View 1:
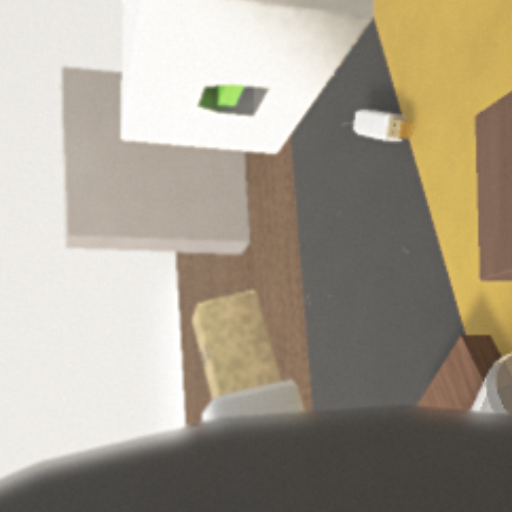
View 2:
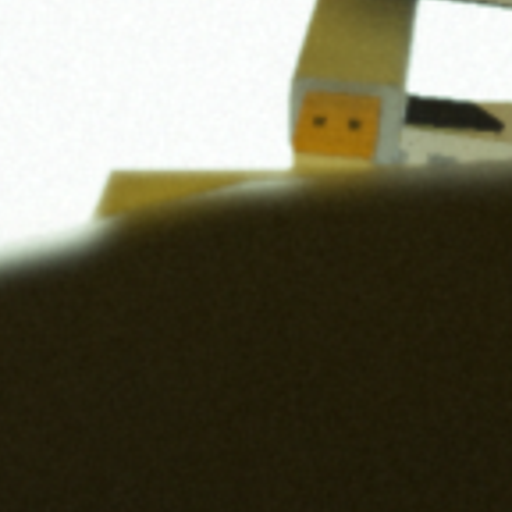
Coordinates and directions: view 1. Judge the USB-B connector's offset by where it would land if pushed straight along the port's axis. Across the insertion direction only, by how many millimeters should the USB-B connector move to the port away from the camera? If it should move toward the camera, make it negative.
+0.9 mm
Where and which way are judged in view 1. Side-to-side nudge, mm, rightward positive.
1.1 mm
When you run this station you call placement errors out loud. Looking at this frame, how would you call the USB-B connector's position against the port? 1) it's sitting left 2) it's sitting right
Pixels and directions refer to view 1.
1
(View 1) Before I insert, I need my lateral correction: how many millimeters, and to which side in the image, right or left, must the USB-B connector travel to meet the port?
1.1 mm, right
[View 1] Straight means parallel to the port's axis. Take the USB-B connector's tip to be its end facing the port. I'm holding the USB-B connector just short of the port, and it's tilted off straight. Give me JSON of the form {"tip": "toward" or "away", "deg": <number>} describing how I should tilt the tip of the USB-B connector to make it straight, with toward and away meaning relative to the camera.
{"tip": "toward", "deg": 6}
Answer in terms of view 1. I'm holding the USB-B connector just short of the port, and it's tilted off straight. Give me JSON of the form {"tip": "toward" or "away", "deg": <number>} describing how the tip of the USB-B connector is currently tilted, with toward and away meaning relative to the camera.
{"tip": "away", "deg": 6}
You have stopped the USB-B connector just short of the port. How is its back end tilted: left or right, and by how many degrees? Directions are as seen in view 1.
Right, 15°
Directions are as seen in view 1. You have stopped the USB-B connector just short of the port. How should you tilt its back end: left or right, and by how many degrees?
Left, 15°
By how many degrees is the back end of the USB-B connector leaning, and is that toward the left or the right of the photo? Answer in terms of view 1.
15°, toward the right.
